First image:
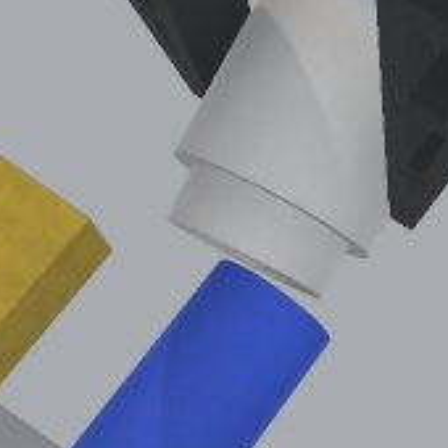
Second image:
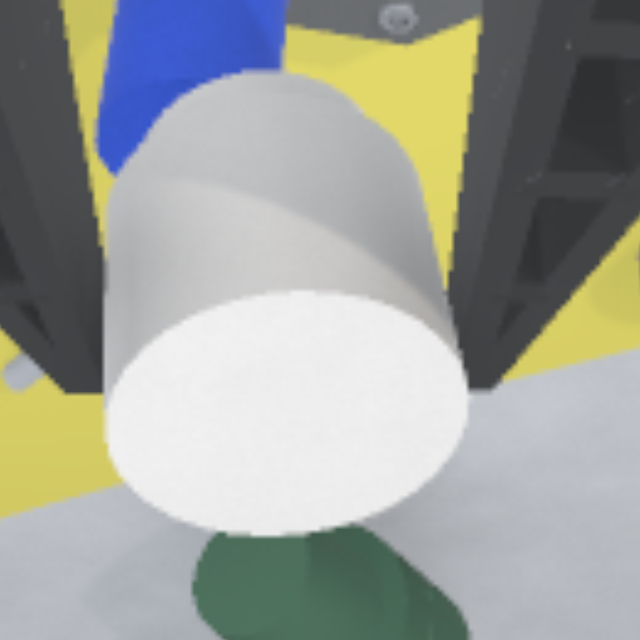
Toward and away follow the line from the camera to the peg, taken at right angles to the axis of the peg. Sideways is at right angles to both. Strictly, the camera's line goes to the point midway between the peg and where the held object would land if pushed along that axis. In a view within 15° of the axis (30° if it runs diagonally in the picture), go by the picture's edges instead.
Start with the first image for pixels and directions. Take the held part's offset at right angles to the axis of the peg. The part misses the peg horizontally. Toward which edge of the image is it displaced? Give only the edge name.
left
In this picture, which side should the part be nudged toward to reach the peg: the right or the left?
It should be nudged toward the right.
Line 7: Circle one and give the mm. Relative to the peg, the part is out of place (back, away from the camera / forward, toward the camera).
Back, away from the camera, 3.4 mm
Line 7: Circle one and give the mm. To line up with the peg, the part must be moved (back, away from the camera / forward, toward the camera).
Forward, toward the camera, 3.4 mm
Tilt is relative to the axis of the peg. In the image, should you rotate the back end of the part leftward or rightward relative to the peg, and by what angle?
Rightward, 9°
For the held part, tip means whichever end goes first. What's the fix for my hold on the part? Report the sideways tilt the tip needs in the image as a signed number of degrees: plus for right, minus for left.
-9°
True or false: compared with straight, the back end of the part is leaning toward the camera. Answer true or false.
true
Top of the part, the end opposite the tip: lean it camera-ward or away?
Away
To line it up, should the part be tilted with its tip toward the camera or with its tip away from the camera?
Tilt it 8° with its tip toward the camera.
